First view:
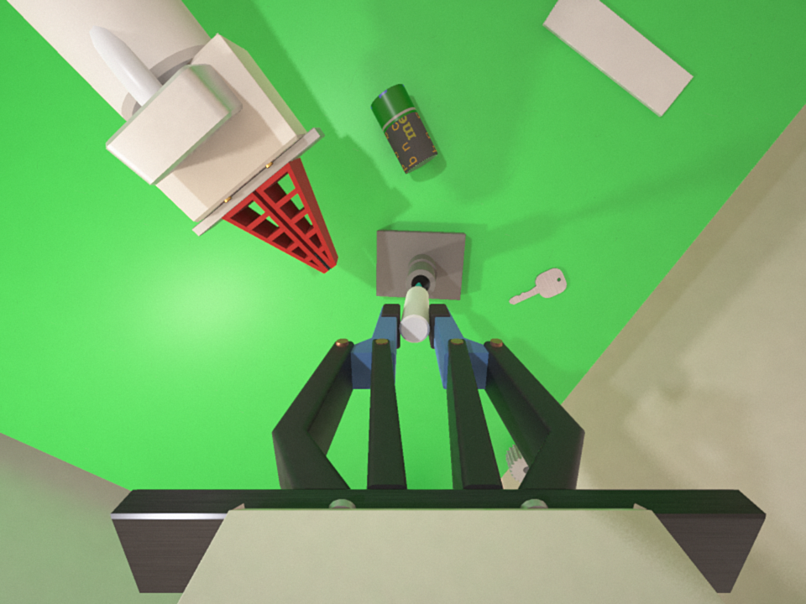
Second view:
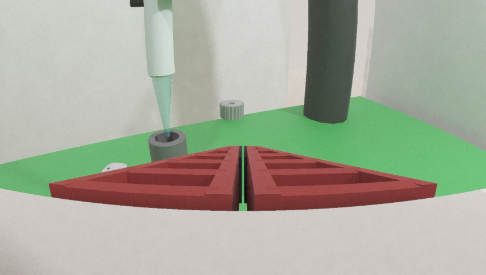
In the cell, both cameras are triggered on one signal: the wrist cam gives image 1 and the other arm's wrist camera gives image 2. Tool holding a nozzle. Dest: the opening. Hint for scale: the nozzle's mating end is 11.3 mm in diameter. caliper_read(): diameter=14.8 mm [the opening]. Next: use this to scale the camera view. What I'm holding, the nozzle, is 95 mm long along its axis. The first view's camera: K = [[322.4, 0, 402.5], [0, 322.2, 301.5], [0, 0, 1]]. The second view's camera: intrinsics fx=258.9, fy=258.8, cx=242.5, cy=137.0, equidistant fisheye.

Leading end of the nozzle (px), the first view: [418, 284]
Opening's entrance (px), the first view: [420, 284]
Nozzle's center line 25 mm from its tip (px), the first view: [417, 292]
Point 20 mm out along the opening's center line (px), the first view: [420, 290]
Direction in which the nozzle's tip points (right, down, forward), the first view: [0.07, -0.29, 0.96]
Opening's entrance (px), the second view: [166, 136]
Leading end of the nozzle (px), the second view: [167, 136]
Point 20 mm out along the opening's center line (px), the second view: [163, 104]
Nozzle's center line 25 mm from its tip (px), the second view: [163, 94]
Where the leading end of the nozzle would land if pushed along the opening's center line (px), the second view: [167, 137]
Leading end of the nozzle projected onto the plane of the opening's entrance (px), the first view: [418, 283]

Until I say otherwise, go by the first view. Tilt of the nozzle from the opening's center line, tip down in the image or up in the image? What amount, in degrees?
0.0 deg

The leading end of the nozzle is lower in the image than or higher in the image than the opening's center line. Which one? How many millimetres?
0 mm
